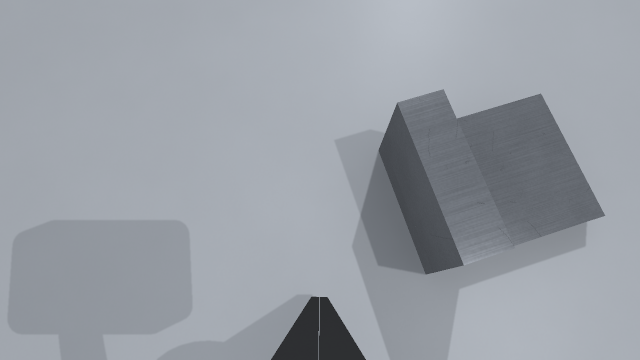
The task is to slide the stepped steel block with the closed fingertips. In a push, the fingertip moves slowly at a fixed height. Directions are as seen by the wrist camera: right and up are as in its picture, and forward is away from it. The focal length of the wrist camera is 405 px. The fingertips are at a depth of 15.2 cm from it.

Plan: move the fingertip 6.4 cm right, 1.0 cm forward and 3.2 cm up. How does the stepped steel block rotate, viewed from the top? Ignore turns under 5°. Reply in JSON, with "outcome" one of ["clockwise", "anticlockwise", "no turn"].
{"outcome": "anticlockwise"}

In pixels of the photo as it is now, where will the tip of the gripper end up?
(479, 221)

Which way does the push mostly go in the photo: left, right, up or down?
right

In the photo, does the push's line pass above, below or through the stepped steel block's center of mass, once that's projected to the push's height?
Below it

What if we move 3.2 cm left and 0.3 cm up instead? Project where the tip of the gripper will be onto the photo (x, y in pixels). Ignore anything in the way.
(234, 299)

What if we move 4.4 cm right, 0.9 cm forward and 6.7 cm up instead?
(428, 133)

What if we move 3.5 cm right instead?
(413, 308)

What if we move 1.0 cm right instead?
(346, 308)
